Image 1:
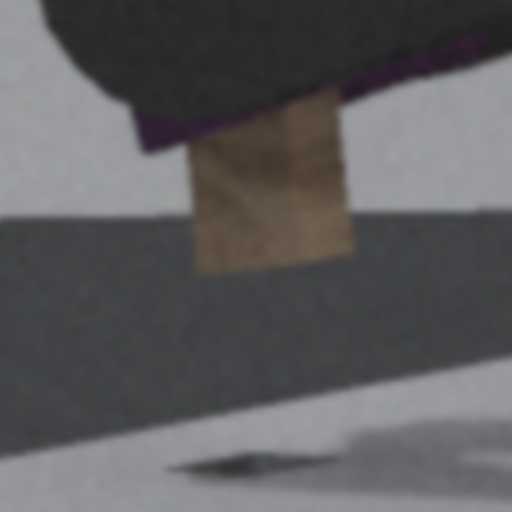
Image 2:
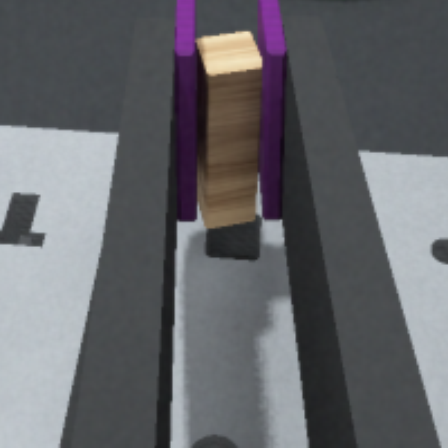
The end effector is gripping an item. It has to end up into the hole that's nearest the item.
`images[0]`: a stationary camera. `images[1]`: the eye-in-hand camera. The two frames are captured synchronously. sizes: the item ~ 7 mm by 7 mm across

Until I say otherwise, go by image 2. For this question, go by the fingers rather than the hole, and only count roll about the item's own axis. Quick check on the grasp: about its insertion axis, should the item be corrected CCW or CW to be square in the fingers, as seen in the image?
CW
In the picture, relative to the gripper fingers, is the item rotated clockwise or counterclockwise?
It's rotated counterclockwise.
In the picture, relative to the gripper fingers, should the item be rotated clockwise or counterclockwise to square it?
It should be rotated clockwise.
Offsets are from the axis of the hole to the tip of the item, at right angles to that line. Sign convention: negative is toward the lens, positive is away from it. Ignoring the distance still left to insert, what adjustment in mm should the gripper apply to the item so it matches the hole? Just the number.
4
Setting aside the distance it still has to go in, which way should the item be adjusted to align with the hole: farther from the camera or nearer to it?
Farther
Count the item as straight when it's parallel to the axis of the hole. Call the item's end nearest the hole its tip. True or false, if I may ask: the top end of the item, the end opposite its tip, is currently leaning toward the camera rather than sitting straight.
False
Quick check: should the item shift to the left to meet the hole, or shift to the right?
It should shift to the right.
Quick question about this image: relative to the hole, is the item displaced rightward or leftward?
It's displaced leftward.
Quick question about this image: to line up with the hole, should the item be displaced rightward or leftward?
It should be displaced rightward.
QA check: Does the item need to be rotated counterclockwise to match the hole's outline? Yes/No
No
